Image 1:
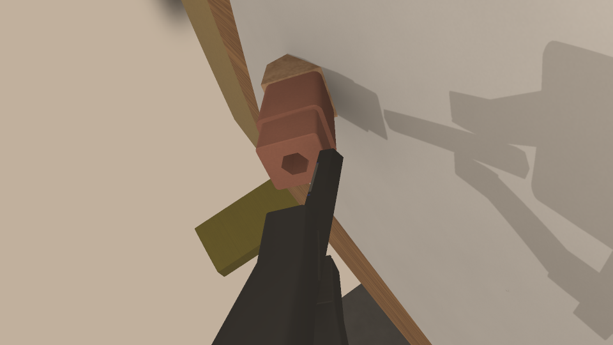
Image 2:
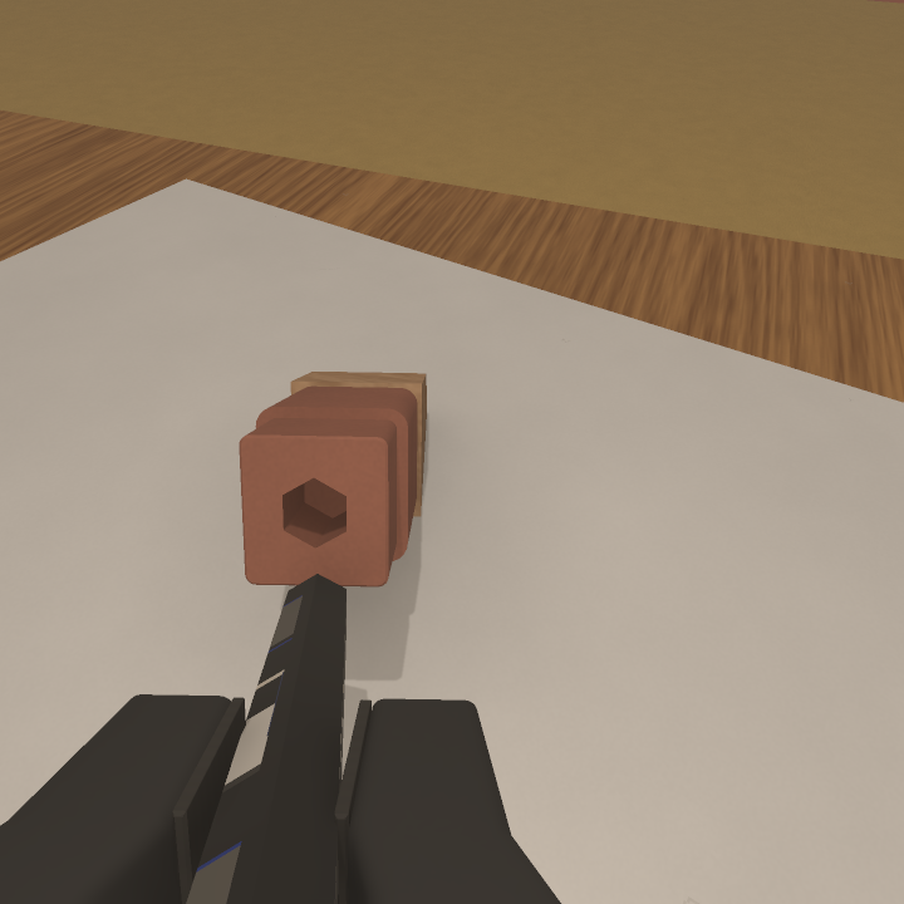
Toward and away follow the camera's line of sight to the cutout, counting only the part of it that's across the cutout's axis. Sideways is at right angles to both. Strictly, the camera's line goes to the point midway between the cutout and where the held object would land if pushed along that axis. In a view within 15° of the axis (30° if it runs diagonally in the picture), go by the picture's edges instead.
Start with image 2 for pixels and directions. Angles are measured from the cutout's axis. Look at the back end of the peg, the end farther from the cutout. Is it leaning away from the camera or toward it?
Toward it

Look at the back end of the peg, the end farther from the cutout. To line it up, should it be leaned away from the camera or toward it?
Away

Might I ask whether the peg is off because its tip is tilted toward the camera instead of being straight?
No

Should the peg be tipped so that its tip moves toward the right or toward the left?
Its tip should move toward the right.

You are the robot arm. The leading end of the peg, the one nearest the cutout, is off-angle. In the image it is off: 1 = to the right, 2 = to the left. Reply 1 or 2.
2

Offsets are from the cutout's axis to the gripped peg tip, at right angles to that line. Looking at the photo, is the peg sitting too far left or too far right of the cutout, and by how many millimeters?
Too far right, 7 mm

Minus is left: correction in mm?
-7 mm

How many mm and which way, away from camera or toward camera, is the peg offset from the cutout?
12 mm away from the camera.

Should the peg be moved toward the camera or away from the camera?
toward the camera

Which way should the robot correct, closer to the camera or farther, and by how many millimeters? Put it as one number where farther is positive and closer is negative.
-12 mm
